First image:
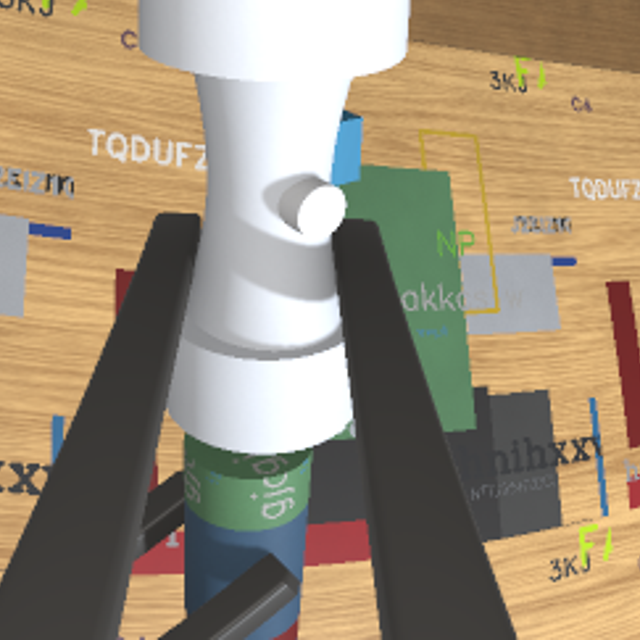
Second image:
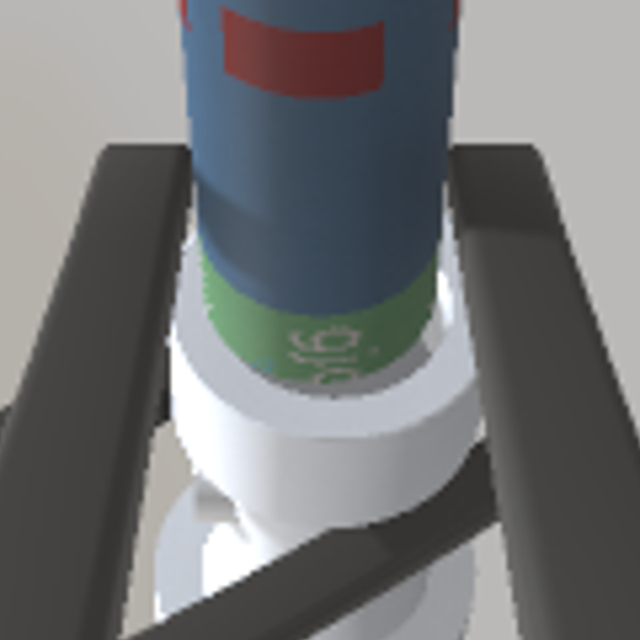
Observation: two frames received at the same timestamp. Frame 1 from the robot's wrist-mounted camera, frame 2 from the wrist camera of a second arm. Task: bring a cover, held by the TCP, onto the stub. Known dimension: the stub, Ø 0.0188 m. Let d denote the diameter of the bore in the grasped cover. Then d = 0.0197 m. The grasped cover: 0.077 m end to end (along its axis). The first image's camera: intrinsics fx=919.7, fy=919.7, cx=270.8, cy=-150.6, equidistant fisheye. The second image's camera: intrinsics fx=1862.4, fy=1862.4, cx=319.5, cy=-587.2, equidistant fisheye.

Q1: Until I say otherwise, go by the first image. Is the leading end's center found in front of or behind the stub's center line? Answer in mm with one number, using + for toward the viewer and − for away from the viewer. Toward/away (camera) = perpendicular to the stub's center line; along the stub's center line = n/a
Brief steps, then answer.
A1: The first image: leading end at [260, 397], stub at [248, 441]
The second image: leading end at [333, 301], stub at [319, 285]
Let g be the gap along the axis, d the offset away from the first image's camera, and s the offset to the right in the first image
s ≈ 1.5 mm
In the first image it looks 6.8 mm out along the axis: 0.8 g + 0.6 d = 6.8
In the second image it looks 1.4 mm out along the axis: 0.54 g - 0.46 d - 0.71 s = 1.4
Solving: g = 6.7 mm, d = 2.5 mm
Answer: -2.5
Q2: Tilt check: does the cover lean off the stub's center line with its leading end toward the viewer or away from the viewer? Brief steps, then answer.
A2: Leading end at [260, 397]
50 mm back along its center line: [271, 80]
If it were straight, that would be at [272, 76]
The difference has a component of 3.6 px toward the viewer
At about 1.83 px/mm, that's 3.6 / 1.83 = 2.0 mm
Its rear end leans asin(2.0 / 50) = 2° that way, so its leading end points away from the viewer
Answer: Away
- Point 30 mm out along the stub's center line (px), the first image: [254, 267]
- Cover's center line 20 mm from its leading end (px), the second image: [325, 415]
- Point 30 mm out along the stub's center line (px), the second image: [319, 451]
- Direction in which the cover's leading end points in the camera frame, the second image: [0.03, -0.87, -0.49]
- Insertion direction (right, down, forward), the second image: [0.00, -0.86, -0.51]
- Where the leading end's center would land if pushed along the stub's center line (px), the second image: [334, 258]
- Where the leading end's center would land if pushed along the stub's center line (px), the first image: [258, 432]
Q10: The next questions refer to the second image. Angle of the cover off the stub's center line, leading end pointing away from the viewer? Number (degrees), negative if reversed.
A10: +1
